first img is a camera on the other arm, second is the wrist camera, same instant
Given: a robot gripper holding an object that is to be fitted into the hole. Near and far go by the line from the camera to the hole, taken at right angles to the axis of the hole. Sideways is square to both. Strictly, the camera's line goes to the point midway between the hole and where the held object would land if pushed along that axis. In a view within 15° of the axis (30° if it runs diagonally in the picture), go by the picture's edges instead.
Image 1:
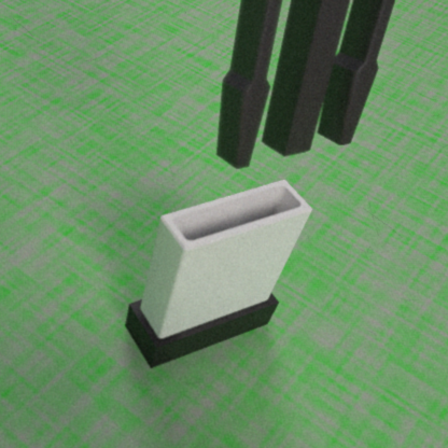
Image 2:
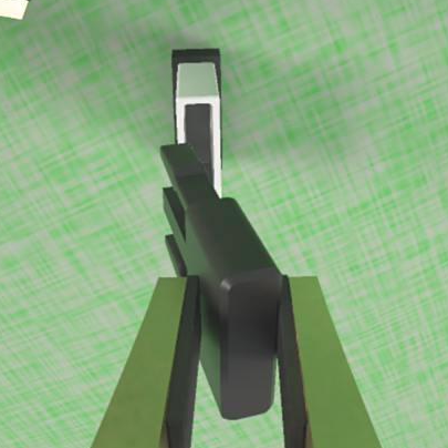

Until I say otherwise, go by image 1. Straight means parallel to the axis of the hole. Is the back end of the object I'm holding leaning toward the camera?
No.
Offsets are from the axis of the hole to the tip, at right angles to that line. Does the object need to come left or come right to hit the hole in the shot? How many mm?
Left, 3.9 mm
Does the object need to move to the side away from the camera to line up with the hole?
Yes
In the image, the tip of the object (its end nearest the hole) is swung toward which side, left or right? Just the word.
right
